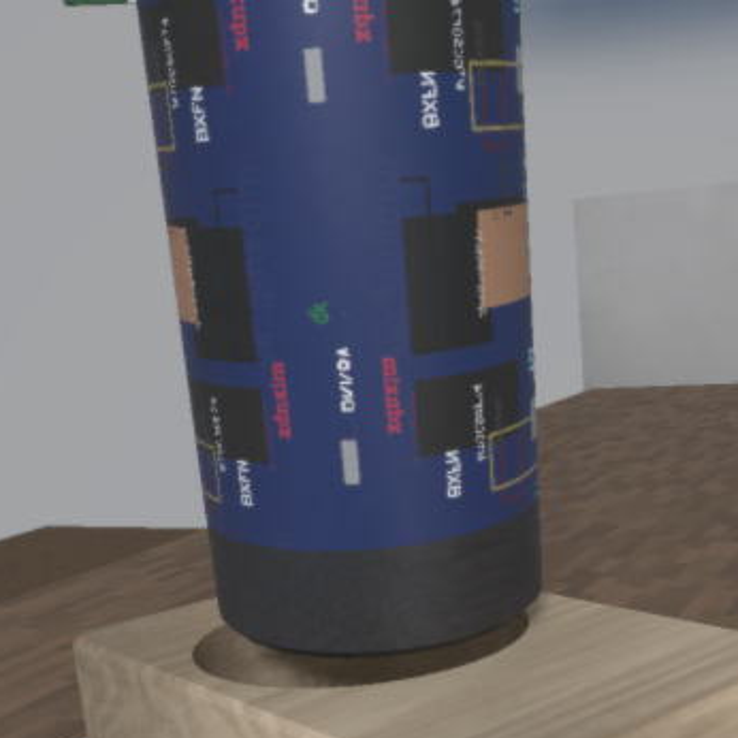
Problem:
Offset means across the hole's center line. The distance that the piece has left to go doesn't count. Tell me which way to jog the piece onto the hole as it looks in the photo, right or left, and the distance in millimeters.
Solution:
Left, 4.6 millimeters
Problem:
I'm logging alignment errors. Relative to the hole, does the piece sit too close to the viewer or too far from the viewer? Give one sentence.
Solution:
It sits too close to the viewer.
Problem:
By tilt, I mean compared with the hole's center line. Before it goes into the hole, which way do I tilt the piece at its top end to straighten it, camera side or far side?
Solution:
Far side
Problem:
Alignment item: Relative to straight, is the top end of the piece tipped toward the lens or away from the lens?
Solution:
The top end is tipped 6° toward the lens.
